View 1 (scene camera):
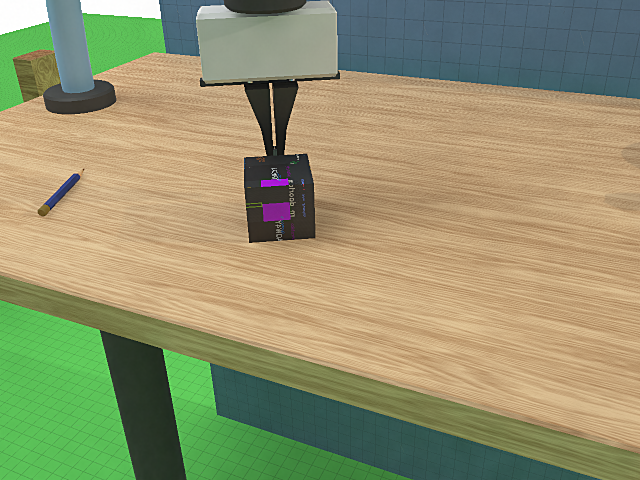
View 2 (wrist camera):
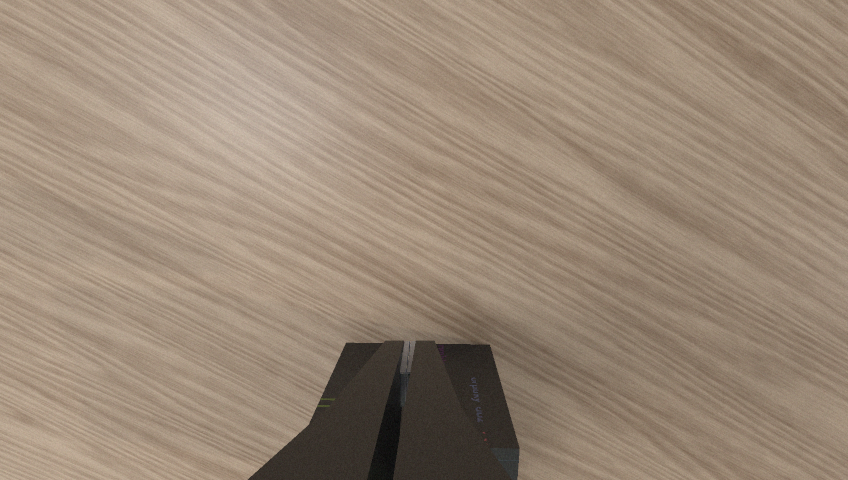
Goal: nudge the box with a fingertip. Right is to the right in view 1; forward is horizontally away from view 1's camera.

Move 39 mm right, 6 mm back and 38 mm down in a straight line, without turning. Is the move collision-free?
No
